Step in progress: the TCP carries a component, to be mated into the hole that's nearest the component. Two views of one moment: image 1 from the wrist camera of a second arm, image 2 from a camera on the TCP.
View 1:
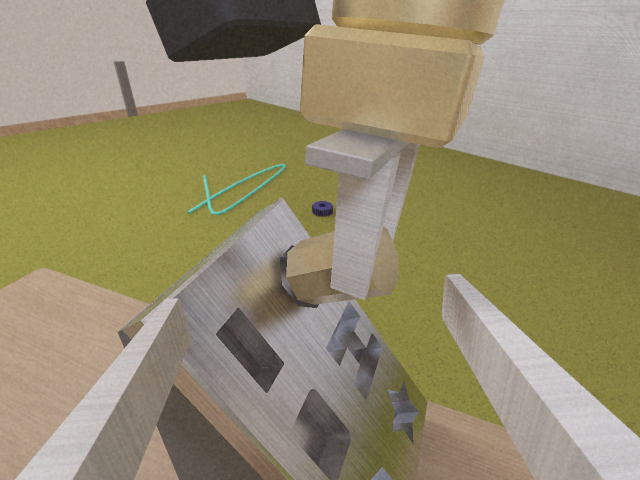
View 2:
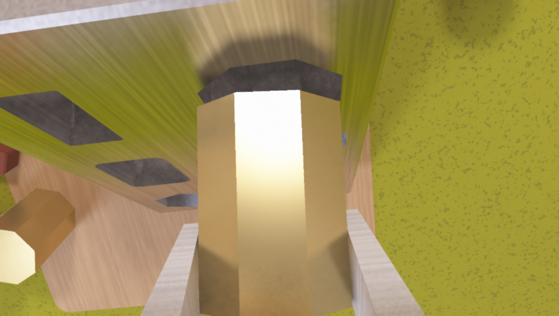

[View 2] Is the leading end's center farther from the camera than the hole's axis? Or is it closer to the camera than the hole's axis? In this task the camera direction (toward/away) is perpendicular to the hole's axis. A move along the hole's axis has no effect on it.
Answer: Closer
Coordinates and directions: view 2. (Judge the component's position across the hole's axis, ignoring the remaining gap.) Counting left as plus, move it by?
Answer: -1.2 mm
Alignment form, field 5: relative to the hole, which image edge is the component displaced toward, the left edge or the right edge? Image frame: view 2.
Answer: Left edge
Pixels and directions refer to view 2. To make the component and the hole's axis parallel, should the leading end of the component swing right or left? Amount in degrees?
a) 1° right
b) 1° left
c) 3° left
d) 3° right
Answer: c
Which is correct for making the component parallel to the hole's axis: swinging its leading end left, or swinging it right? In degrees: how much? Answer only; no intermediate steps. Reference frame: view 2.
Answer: 3° left
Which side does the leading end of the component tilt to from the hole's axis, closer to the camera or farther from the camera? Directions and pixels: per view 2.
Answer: Closer
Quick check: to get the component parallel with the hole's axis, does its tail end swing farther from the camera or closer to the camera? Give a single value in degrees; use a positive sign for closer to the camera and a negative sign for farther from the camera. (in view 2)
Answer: 8
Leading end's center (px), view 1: [307, 272]
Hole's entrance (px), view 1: [304, 276]
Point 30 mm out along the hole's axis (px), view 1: [343, 260]
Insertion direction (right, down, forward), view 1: [-0.74, 0.35, 0.57]
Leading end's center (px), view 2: [269, 111]
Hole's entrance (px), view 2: [272, 96]
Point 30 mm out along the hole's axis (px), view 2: [282, 207]
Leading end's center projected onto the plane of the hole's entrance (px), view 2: [267, 94]
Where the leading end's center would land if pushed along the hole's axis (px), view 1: [301, 275]
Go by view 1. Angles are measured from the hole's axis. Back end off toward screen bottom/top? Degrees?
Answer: Toward screen bottom, 8°
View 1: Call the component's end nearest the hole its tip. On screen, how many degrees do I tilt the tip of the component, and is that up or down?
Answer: 8°, down
